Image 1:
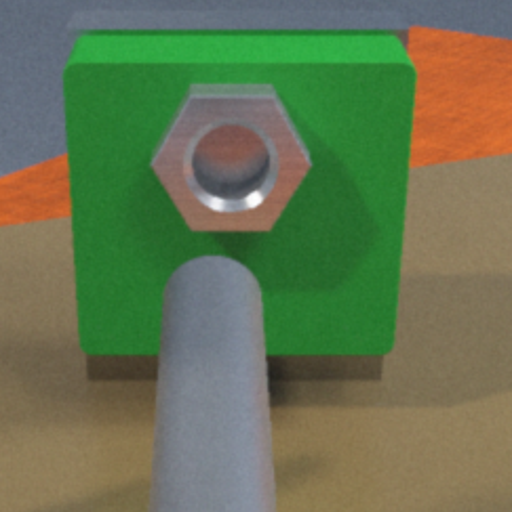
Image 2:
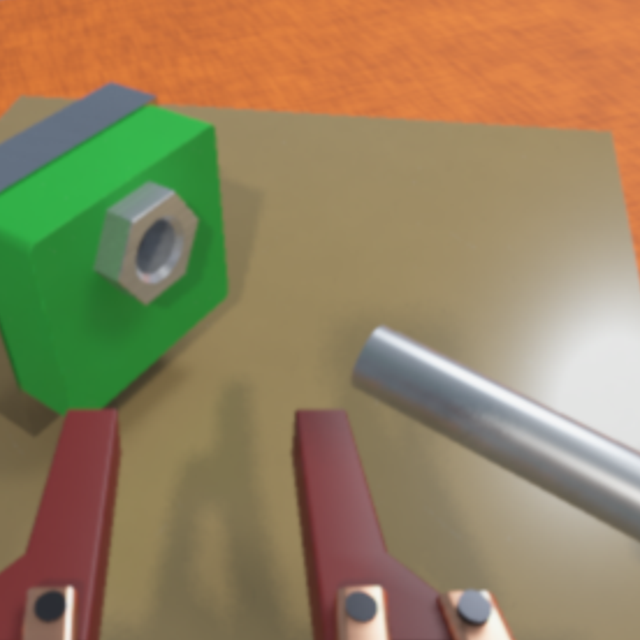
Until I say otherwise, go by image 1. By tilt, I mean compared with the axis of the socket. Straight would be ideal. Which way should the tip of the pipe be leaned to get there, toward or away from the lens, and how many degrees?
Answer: Away from the lens, 4°

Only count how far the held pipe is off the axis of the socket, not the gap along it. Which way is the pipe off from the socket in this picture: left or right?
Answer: left

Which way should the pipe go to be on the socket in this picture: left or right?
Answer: right
